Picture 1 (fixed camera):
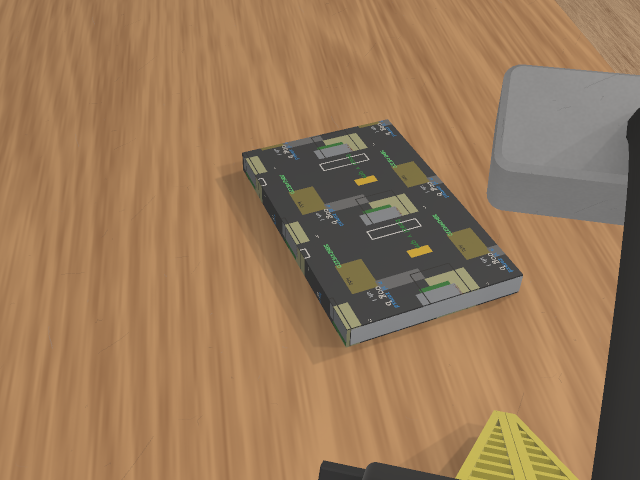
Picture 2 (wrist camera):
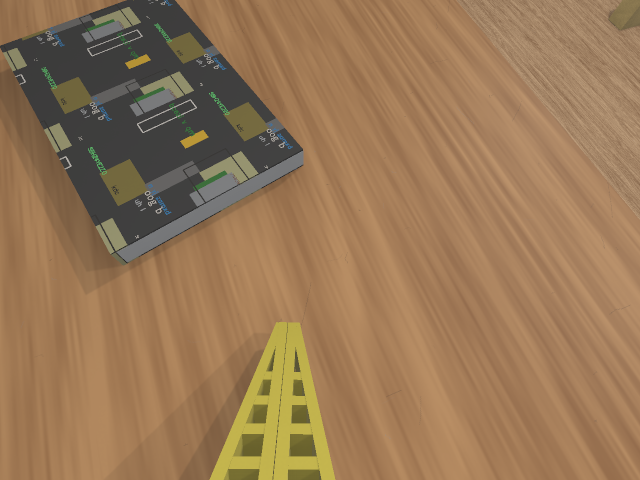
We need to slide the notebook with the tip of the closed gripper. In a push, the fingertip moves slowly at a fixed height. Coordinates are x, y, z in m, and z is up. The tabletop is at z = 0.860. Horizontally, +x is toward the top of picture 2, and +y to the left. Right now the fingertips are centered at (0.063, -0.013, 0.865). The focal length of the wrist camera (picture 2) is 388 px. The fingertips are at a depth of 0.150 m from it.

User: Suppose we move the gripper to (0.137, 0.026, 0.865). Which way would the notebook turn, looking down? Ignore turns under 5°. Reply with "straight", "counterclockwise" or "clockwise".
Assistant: straight
